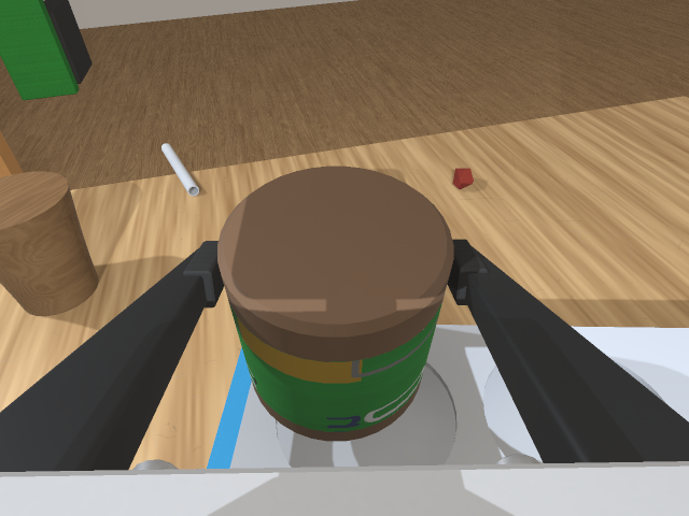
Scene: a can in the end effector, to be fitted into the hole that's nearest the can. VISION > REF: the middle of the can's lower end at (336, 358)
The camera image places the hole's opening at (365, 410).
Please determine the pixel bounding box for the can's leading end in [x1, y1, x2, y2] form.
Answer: [256, 295, 416, 437]

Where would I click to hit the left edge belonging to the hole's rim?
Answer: (276, 415)

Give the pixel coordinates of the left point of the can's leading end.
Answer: (257, 361)

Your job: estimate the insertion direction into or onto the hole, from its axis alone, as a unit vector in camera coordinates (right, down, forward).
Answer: [0.05, 0.77, 0.64]

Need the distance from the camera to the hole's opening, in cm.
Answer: 16.8 cm

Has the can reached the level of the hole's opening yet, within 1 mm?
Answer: No

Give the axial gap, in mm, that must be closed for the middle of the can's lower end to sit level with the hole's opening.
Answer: 10.2 mm

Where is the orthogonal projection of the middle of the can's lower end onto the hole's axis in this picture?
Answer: (364, 393)

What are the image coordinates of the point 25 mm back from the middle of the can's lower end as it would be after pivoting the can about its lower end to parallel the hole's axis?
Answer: (332, 309)

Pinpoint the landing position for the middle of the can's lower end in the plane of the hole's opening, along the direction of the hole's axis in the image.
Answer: (338, 375)

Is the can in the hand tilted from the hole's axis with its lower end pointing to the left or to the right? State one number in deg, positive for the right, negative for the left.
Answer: -3

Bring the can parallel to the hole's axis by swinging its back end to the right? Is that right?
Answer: No

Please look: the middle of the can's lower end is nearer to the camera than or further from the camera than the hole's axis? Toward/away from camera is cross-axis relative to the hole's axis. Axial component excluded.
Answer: Further

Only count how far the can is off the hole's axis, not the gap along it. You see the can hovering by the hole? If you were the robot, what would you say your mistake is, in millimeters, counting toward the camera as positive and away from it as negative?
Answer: -14.9 mm

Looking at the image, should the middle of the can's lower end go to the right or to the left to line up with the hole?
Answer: Right

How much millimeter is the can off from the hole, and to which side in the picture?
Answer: 8.8 mm to the left

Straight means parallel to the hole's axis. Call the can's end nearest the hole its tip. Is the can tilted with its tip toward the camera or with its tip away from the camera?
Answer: It's tilted 8° with its tip away from the camera.
